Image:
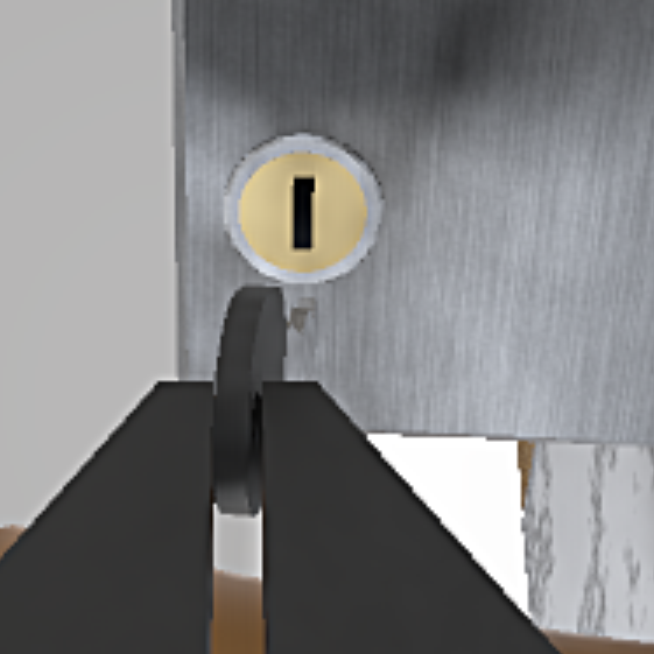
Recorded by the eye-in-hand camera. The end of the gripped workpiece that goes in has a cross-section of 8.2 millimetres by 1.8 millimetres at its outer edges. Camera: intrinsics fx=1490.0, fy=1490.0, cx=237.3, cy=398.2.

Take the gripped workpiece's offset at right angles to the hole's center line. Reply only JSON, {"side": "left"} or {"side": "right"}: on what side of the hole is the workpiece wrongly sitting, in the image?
{"side": "right"}
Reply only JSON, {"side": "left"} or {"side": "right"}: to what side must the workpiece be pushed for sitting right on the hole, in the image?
{"side": "left"}
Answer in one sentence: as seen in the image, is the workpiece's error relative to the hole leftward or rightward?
Its error is rightward.
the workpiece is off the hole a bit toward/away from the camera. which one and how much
away, 10.3 mm
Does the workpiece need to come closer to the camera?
Yes.
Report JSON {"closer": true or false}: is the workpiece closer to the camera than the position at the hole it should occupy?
{"closer": false}
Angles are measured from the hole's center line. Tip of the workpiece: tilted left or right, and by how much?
Right by 8°
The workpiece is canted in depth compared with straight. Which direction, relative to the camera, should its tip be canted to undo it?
Toward the camera
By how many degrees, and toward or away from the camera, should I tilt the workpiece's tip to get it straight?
15 degrees, toward the camera.
